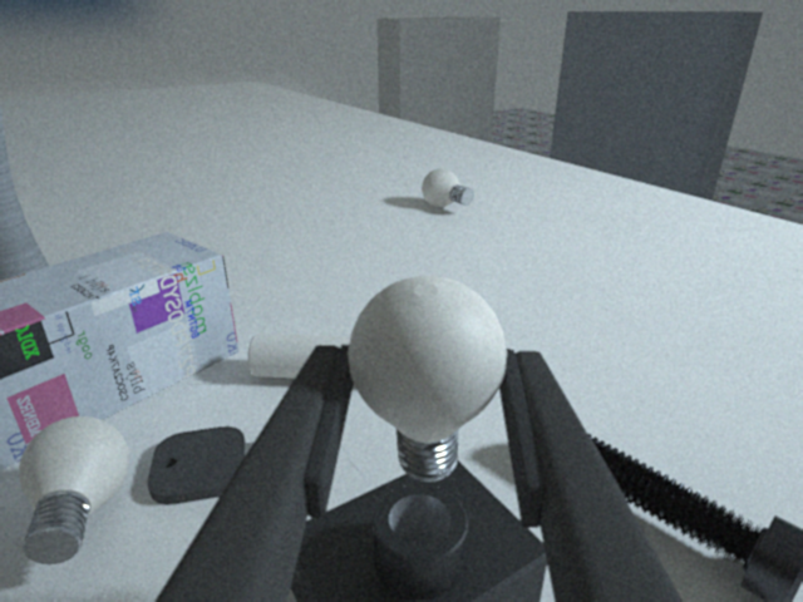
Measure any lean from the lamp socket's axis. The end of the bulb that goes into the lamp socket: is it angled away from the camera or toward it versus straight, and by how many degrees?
Away from the camera, 9°
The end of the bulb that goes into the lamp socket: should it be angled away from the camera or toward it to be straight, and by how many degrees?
Toward the camera, 9°
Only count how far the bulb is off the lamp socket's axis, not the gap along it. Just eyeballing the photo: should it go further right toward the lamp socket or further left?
It should go further left.
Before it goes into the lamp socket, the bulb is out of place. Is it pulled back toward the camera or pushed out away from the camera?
Pushed out
